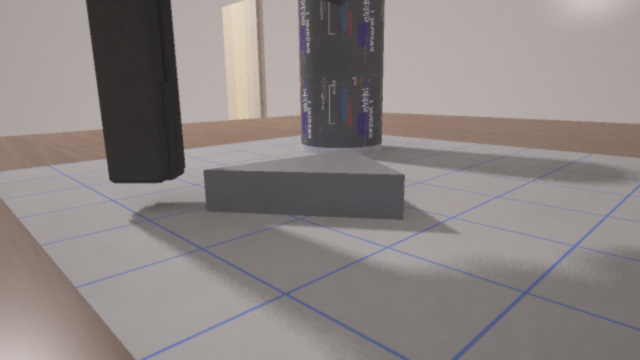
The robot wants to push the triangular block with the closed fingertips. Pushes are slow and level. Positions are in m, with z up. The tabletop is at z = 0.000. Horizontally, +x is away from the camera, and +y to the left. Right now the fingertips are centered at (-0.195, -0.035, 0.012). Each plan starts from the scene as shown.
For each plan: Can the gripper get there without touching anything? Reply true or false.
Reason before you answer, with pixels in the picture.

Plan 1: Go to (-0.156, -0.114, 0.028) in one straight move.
Path of the gripper's tip: (150, 176) to (329, 129)
Height above the table: 0.012 m to 0.028 m
Nothing is in the way.
Answer: true

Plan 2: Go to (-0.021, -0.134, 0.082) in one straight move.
Path of the gripper's tip: (150, 176) to (349, 45)
Height above the table: 0.012 m to 0.082 m
After 0.143 m, a finger hits the can at (323, 70).
Answer: false

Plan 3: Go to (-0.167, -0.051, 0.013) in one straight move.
Path of the gripper's tip: (150, 176) to (204, 162)
Height above the table: 0.012 m to 0.013 m
Nothing is in the way.
Answer: true
